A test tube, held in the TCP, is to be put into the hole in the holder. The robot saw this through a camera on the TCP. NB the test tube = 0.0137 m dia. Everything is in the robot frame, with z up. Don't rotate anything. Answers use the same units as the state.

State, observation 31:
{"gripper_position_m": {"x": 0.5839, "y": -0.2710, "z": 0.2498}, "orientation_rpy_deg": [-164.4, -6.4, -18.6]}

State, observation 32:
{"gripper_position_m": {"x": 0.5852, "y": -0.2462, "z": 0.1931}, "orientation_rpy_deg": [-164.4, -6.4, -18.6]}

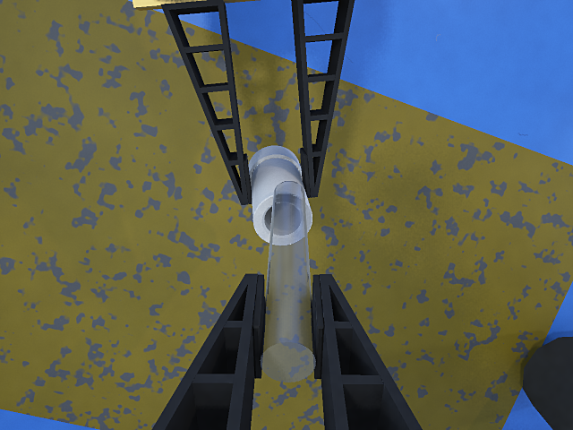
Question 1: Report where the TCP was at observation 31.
{"x": 0.5839, "y": -0.2710, "z": 0.2498}
